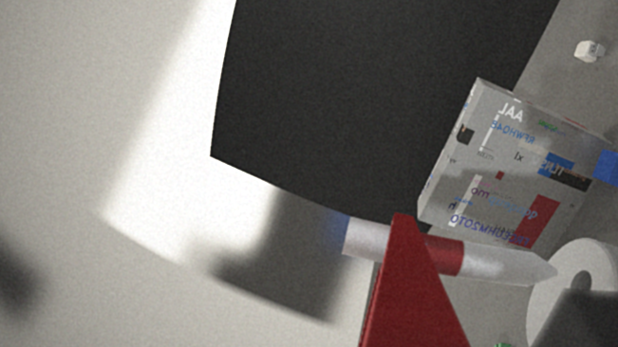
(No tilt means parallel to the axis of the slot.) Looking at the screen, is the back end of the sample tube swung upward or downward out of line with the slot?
downward
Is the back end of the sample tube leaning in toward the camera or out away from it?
away
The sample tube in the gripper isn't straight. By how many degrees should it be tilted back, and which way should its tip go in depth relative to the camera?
4°, tip away from the camera
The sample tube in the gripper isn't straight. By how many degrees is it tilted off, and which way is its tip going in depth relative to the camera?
4°, tip toward the camera
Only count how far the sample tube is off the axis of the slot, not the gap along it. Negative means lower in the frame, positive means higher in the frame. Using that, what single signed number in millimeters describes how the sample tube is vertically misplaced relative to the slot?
+2.8 mm
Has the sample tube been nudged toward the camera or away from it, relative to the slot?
Toward it
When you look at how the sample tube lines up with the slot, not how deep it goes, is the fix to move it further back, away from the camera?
Yes
